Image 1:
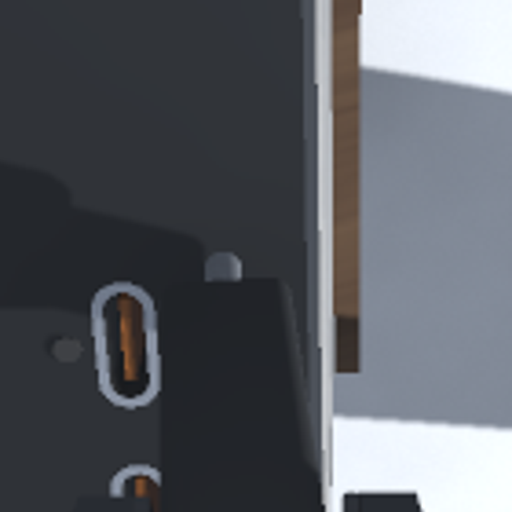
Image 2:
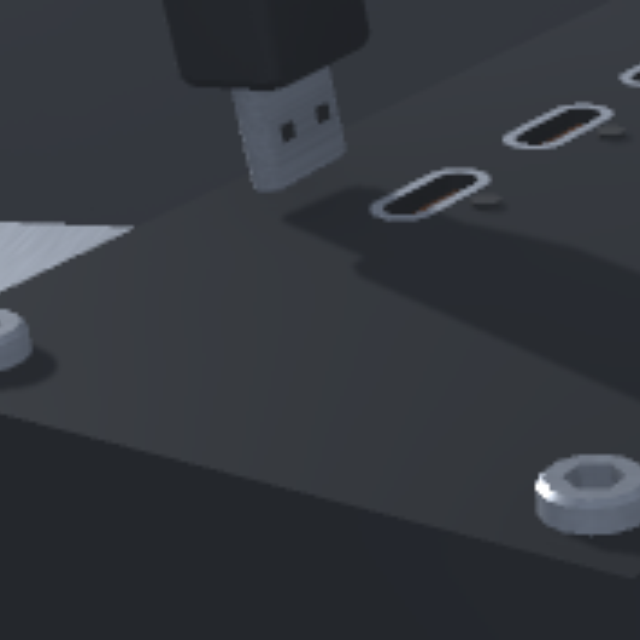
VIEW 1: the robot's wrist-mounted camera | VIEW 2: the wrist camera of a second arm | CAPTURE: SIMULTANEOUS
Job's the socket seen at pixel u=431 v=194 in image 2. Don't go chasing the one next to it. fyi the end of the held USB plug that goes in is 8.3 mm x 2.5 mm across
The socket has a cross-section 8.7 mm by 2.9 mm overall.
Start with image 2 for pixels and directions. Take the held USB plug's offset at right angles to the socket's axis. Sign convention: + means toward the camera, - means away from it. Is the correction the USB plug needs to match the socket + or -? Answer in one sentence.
The correction is +.
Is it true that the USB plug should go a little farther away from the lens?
No
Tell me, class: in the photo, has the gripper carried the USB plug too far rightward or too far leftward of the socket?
It has carried it too far leftward.
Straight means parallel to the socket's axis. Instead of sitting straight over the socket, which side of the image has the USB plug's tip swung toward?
Right
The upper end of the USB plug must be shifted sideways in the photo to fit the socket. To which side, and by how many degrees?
Right, 6°
